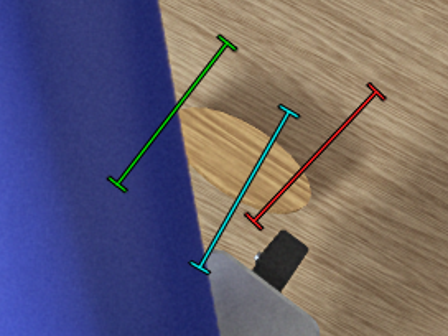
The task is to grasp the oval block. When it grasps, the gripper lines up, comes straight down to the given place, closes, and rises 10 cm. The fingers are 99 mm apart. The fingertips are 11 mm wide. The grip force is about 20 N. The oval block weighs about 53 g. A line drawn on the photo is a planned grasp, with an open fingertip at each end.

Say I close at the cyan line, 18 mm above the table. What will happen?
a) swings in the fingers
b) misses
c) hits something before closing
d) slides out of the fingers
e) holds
e
